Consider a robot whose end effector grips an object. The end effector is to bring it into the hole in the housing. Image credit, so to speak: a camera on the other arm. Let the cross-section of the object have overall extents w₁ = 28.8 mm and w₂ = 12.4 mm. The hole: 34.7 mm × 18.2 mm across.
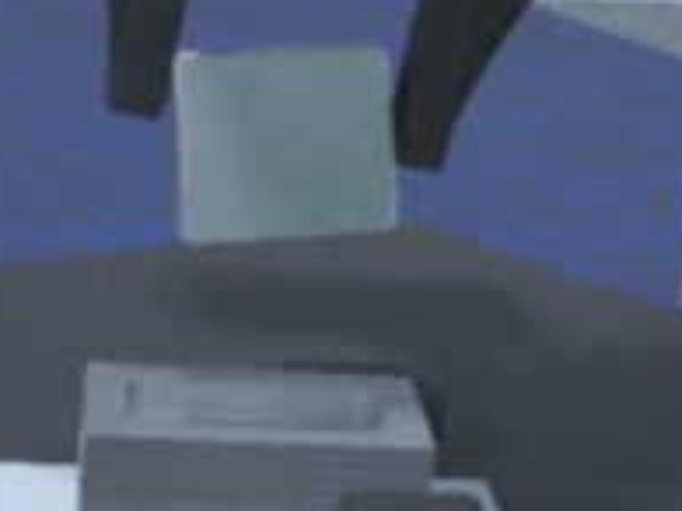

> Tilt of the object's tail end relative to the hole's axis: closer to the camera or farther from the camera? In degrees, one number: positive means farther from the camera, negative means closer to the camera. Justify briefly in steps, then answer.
If it were straight, the object would be seen about 75° from end-on
It's seen about 84° from end-on
Its tail end leans 84 - 75 = 9° farther from the camera, so its lower end points closer to the camera
So: 9
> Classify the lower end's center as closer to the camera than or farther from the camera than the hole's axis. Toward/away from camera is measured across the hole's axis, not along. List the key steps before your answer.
Lower end at [287, 232], hole at [257, 404]
Gap along the axis ≈ 23.5 mm
Pushed straight in, it lands at [270, 395]
Its miss has a component of 10.2 px farther from the camera
Scale that way ≈ 2.43 px/mm
Offset = 10.2 / 2.43 = 4.2 mm
So: farther
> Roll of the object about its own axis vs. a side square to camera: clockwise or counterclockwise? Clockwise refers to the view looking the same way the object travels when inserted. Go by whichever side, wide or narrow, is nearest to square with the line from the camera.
counterclockwise
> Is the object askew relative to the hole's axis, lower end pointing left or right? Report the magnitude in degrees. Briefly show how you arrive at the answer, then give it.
Lower end at [287, 232]
20 mm back along its center line: [279, 86]
If it were straight, that would be at [302, 89]
The difference has a component of 23.1 px left
At about 7.56 px/mm, that's 23.1 / 7.56 = 3.1 mm
Its tail end leans asin(3.1 / 20) = 9° that way, so its lower end points right
So: 9° right
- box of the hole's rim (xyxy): [126, 376, 392, 433]
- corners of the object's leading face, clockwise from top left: [180, 235], [382, 221], [395, 229], [186, 243]
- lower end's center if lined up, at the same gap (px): [274, 239]
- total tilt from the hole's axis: 13°
